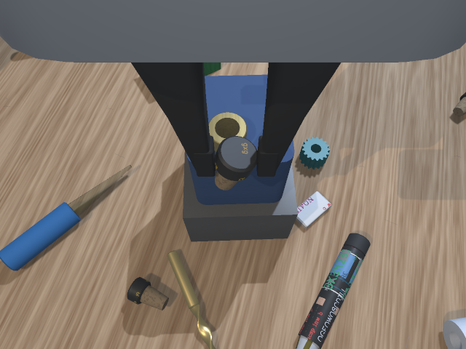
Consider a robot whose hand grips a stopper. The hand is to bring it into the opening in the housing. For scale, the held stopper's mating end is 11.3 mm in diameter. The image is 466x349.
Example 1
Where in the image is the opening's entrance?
(227, 127)

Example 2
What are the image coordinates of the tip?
(224, 181)

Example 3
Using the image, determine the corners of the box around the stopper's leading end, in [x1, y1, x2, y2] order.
[214, 172, 234, 190]

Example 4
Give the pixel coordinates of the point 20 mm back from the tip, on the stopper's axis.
(235, 158)

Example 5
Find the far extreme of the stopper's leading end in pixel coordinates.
(224, 172)

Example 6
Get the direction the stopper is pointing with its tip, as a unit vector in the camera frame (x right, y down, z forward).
[-0.24, 0.46, 0.85]

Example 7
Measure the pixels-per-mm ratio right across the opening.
2.0

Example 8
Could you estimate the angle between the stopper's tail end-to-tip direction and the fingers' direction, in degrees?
14°

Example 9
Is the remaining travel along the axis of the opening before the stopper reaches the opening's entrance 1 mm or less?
No

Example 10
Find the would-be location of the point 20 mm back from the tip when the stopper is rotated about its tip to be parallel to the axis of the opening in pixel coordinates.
(223, 158)

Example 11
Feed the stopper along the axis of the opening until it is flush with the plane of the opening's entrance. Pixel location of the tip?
(225, 188)

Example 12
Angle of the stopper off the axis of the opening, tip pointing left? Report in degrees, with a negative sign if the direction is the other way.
14

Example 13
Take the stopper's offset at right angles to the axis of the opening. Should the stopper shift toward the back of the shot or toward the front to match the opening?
Toward the back

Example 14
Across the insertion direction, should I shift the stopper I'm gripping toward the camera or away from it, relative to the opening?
I should shift it away from the camera.

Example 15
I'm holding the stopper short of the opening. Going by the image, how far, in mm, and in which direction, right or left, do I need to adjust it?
2.2 mm, right

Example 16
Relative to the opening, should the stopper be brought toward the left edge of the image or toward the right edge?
It should be brought toward the right edge.

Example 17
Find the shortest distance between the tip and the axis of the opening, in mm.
32.9 mm
